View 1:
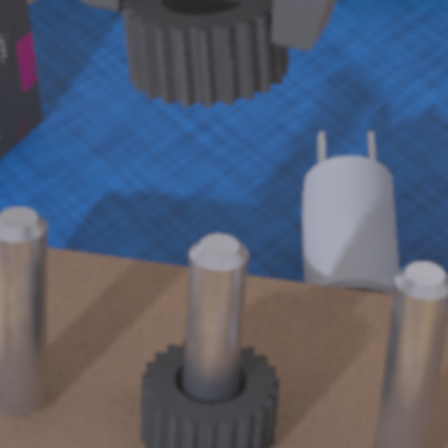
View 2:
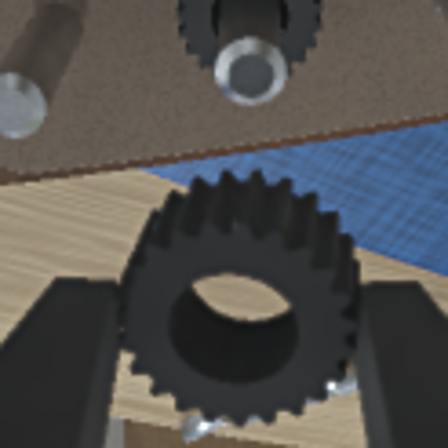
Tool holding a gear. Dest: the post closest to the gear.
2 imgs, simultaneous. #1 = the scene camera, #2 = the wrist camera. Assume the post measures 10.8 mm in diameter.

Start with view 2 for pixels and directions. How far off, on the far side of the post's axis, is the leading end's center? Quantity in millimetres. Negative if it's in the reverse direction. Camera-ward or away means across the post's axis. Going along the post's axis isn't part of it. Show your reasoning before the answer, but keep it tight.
View 2: leading end at (247, 269), post at (250, 76)
View 1: leading end at (209, 70), post at (219, 245)
Let g be the gap along the axis, d the offset away from view 2's camera, and s the offset to the right in view 2
s ≈ -0.8 mm
In view 2 it looks 22.9 mm out along the axis: 0.34 g + 0.94 d + 0.01 s = 22.9
In view 1 it looks 28.5 mm out along the axis: 0.82 g - 0.55 d - 0.16 s = 28.5
Solving: g = 41.0 mm, d = 9.5 mm
Answer: 9.5

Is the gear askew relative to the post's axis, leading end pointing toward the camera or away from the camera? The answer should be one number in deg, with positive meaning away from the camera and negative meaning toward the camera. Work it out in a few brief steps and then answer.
If it were straight, the gear would be seen about 30° from end-on
It's seen about 31° from end-on
Its tail end leans 31 - 30 = 1° away from the camera, so its leading end points toward the camera
Answer: -1

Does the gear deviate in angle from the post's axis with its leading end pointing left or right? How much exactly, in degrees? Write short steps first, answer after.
Leading end at (247, 269)
10 mm back along its center line: (236, 315)
If it were straight, that would be at (247, 315)
The difference has a component of 11.2 px left
At about 9.19 px/mm, that's 11.2 / 9.19 = 1.2 mm
Its tail end leans asin(1.2 / 10) = 7° that way, so its leading end points right
Answer: 7° right
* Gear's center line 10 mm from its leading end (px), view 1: (205, 15)
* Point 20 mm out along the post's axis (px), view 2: (251, 126)
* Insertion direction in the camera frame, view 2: [-0.02, -0.24, 0.97]
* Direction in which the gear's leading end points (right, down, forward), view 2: [0.10, -0.24, 0.96]
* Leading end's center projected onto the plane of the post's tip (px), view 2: (246, 135)
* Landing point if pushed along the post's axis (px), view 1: (198, 273)
